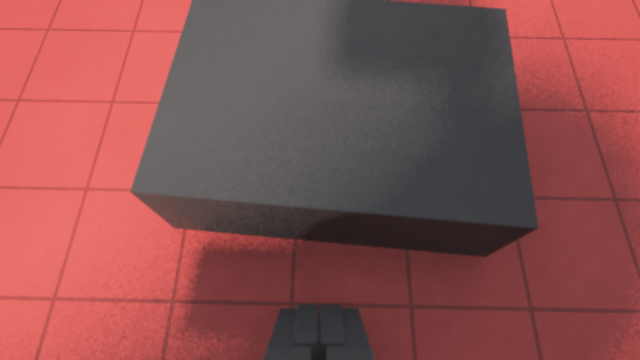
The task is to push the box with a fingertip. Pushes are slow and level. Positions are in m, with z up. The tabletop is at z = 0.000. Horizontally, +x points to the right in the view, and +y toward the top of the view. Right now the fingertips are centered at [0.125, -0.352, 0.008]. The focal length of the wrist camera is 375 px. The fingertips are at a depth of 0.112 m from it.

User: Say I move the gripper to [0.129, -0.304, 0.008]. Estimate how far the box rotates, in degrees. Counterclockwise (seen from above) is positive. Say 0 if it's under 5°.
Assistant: 0

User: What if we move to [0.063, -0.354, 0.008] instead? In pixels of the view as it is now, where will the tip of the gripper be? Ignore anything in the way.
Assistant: [111, 331]
